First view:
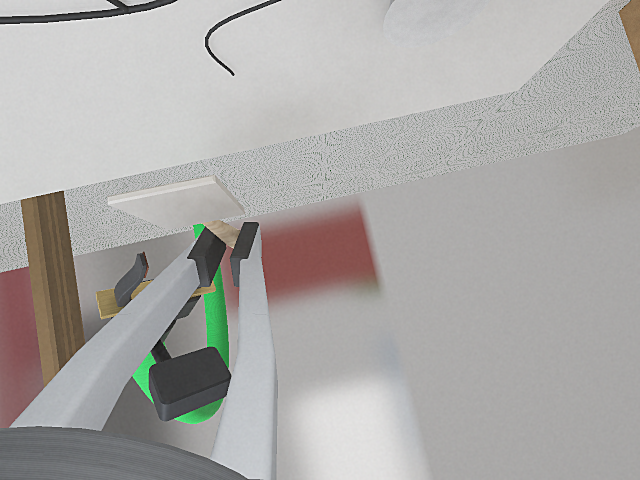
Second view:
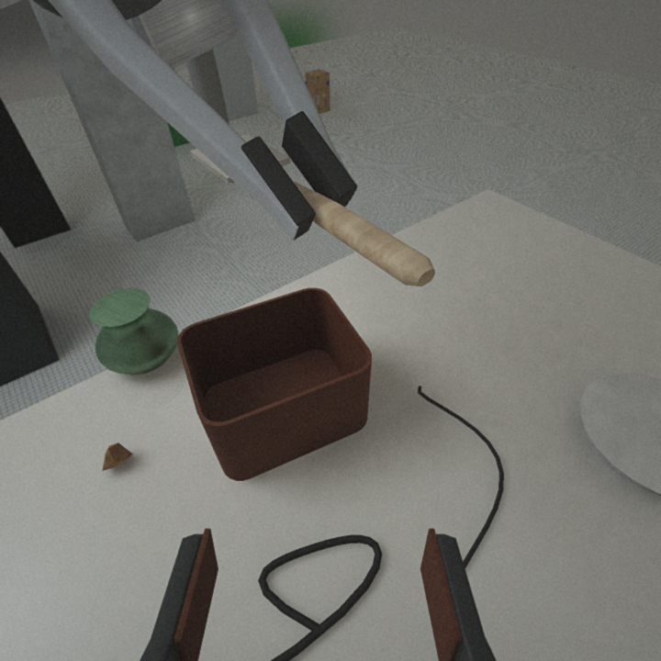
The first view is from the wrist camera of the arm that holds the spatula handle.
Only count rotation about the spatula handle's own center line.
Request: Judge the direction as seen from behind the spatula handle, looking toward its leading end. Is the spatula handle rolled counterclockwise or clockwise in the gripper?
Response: Counterclockwise
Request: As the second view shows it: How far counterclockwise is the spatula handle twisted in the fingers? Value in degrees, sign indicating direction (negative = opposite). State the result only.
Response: -12
